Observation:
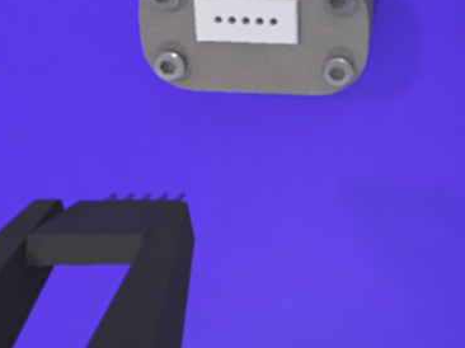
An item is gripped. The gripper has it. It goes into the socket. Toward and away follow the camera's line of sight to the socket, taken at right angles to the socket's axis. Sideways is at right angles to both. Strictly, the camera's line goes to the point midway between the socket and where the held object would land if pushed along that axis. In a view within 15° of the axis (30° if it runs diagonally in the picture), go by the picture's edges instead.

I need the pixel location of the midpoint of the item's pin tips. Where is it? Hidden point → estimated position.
[148, 195]
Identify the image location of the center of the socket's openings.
[245, 21]
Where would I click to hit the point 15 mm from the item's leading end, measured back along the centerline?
[101, 236]
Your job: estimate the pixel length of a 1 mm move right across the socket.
5.6
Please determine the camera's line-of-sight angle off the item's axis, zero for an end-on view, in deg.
26°
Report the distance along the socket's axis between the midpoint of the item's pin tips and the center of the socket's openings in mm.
22.3 mm
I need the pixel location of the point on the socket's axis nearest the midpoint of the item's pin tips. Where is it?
[200, 74]
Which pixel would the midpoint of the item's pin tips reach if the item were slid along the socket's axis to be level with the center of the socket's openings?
[201, 120]
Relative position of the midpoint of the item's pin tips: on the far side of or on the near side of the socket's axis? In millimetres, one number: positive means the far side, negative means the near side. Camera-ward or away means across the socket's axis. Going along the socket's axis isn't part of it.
22.0
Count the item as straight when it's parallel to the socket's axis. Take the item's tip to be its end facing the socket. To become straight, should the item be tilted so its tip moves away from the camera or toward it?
It should be tilted so its tip moves toward the camera.
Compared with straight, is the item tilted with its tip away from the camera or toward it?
It's tilted with its tip away from the camera.
